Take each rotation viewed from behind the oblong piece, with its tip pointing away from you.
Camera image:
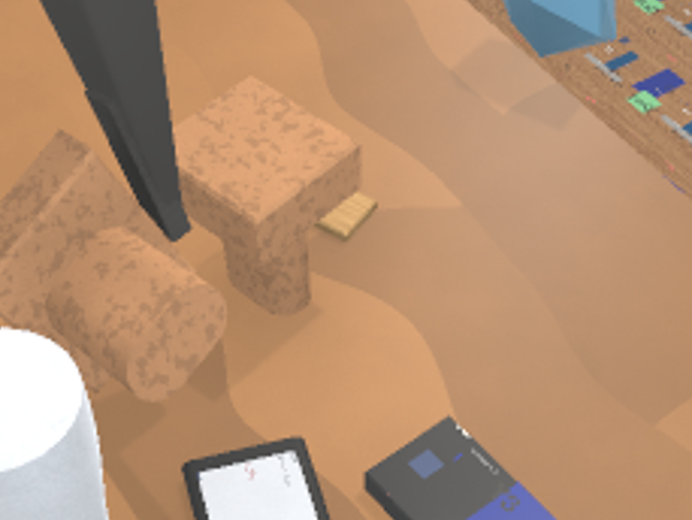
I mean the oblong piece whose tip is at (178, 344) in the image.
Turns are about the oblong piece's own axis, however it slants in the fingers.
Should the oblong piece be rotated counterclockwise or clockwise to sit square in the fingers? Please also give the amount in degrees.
counterclockwise, 14 deg
